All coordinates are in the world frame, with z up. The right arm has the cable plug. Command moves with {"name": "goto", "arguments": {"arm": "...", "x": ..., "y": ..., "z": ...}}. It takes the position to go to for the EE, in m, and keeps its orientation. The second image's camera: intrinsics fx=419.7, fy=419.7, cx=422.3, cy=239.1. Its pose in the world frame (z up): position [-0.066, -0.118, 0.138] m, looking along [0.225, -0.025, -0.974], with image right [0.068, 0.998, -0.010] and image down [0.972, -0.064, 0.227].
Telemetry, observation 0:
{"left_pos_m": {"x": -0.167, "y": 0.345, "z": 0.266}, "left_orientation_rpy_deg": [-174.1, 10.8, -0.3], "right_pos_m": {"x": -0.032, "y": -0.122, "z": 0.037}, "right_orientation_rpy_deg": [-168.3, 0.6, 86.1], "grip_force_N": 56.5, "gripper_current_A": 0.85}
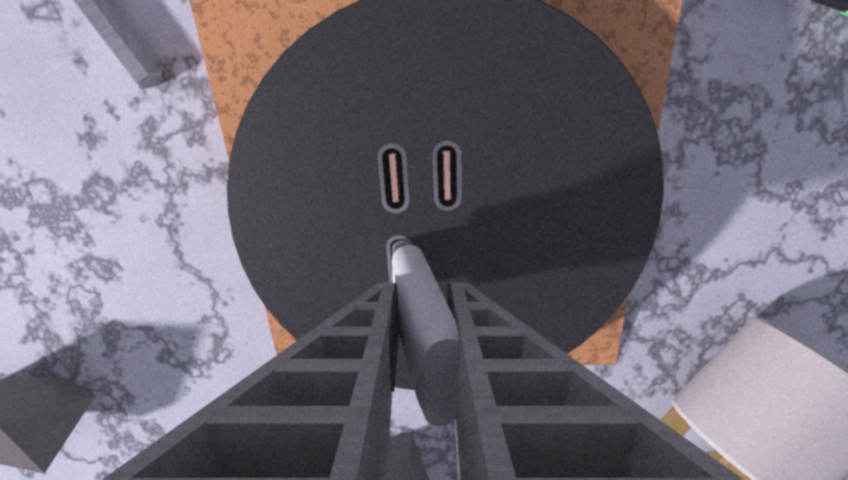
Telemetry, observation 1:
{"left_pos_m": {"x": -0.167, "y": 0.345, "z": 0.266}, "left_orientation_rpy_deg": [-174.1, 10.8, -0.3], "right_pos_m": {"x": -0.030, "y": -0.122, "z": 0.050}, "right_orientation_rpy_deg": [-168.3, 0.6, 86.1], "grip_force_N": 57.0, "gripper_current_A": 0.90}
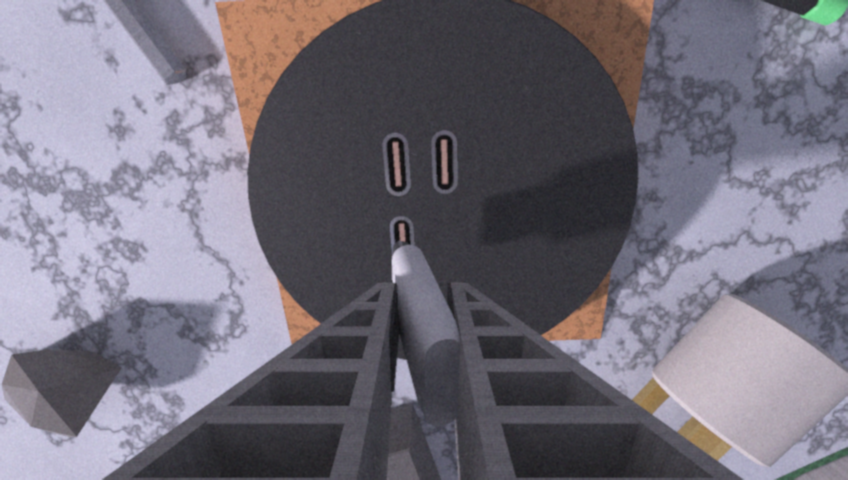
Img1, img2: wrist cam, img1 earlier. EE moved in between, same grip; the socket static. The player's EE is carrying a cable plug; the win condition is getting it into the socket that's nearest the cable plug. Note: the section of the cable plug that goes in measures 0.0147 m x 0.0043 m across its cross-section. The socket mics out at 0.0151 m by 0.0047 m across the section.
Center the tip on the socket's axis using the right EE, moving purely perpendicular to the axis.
{"name": "goto", "arguments": {"arm": "right", "x": -0.030, "y": -0.122, "z": 0.050}}
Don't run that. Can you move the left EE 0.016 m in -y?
{"name": "goto", "arguments": {"arm": "left", "x": -0.167, "y": 0.329, "z": 0.266}}
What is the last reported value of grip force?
57.0 N
